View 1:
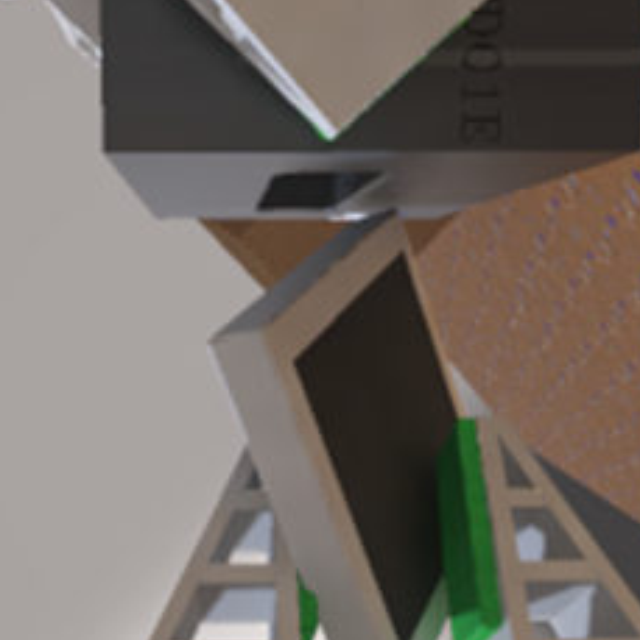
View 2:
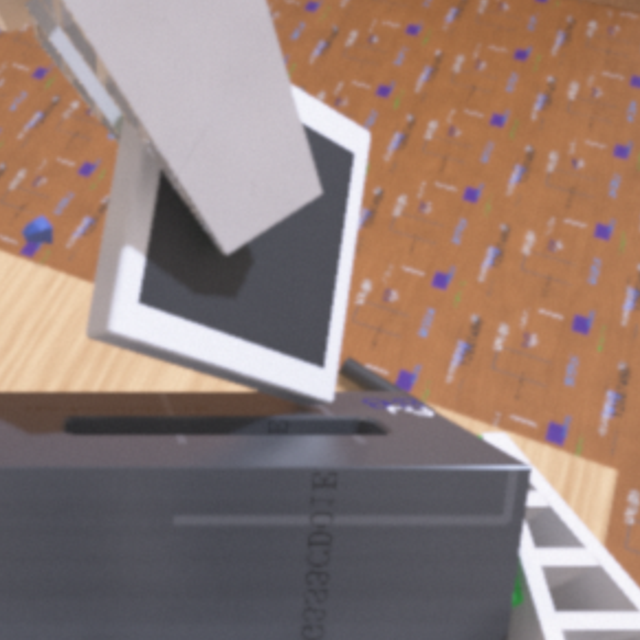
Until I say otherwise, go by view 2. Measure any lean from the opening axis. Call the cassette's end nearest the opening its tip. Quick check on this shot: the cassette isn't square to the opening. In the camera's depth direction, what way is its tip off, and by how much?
Toward the camera, 22°
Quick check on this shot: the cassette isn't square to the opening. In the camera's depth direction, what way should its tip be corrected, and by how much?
Away from the camera, 22°
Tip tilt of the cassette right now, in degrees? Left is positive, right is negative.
+6°
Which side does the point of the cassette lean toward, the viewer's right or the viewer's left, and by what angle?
The viewer's left, 6°
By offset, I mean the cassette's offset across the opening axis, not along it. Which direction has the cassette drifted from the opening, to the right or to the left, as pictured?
It has drifted to the left.
